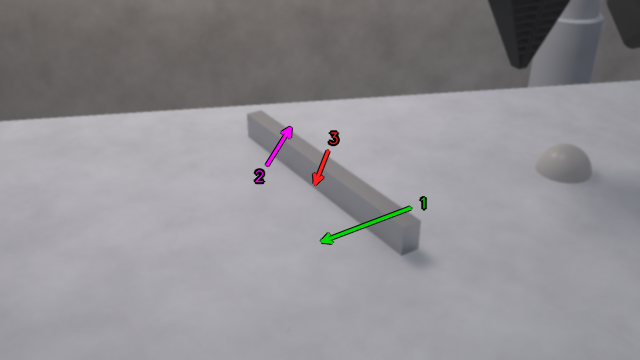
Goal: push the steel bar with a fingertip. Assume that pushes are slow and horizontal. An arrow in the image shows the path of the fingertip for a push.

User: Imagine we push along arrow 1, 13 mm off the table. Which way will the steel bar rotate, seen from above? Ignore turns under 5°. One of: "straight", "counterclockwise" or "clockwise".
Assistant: clockwise
